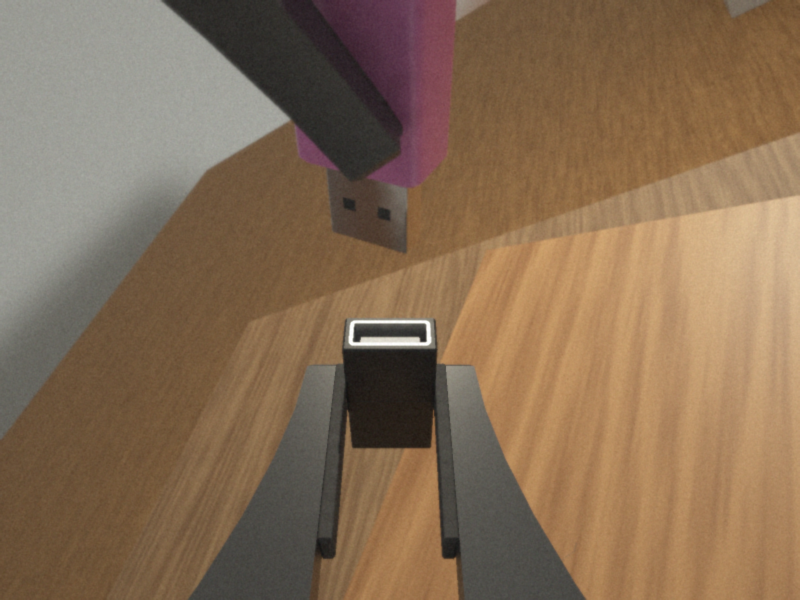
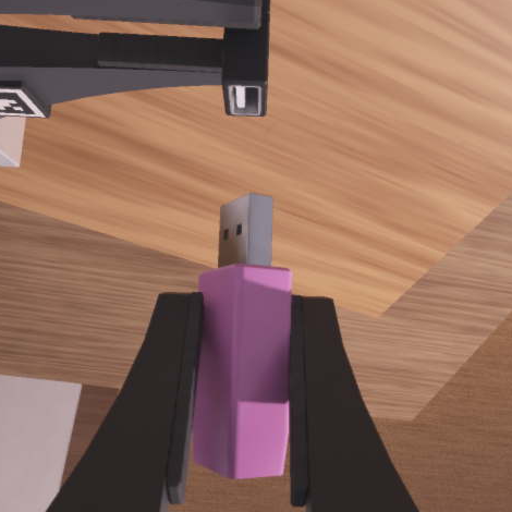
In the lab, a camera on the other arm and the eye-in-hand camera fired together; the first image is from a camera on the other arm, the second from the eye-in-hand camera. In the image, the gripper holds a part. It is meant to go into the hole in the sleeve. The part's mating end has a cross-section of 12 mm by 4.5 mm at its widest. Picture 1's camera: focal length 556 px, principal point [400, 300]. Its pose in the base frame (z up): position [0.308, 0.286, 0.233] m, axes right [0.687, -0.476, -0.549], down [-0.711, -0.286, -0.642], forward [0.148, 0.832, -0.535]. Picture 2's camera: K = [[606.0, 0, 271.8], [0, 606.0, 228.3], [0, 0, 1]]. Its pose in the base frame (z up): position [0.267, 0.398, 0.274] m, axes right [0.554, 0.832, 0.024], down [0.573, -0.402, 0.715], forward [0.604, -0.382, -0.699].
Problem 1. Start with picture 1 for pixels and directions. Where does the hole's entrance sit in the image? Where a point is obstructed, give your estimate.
[390, 332]
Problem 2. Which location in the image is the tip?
[375, 235]
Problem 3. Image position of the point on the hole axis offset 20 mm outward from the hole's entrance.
[388, 232]
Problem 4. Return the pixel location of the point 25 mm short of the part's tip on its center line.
[369, 52]
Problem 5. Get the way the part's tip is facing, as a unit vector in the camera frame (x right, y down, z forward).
[0.00, 0.74, 0.67]
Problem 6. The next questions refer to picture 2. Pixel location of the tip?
[245, 200]
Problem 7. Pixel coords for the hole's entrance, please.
[245, 101]
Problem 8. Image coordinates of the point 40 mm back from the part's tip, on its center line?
[236, 446]
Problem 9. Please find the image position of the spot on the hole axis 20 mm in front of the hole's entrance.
[241, 209]
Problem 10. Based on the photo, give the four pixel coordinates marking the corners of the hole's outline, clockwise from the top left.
[230, 86], [258, 87], [258, 114], [233, 113]
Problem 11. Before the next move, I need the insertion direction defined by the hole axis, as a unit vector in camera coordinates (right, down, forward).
[0.03, -0.98, 0.19]
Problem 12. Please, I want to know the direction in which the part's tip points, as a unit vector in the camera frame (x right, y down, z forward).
[0.03, -0.98, 0.19]
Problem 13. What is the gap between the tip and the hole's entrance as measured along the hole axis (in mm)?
18.9 mm
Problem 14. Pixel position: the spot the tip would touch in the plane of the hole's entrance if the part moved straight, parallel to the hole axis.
[249, 97]
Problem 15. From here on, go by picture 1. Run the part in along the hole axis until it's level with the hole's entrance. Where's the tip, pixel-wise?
[379, 329]
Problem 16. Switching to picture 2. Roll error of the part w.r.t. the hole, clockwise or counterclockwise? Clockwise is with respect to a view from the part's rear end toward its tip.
Clockwise
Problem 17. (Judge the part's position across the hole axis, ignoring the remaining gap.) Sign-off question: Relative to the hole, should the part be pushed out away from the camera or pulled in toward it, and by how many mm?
Out away from the camera, 1.8 mm
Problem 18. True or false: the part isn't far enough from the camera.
True
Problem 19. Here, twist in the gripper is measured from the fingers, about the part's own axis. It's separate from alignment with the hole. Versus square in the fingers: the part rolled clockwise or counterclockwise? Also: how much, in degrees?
Clockwise, 27°
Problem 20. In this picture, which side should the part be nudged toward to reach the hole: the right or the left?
It should be nudged toward the left.
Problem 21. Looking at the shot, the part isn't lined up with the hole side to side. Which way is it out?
Right
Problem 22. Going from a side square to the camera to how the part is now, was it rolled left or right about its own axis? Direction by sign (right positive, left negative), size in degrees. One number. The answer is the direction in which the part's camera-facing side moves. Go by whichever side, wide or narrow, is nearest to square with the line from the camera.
25
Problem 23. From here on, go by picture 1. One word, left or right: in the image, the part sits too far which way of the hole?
left
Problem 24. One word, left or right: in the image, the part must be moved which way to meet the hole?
right
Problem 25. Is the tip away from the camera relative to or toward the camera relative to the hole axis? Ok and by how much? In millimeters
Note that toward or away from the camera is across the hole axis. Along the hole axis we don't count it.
Away, 0.9 mm
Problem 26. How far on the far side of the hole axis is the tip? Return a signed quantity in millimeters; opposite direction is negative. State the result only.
0.9
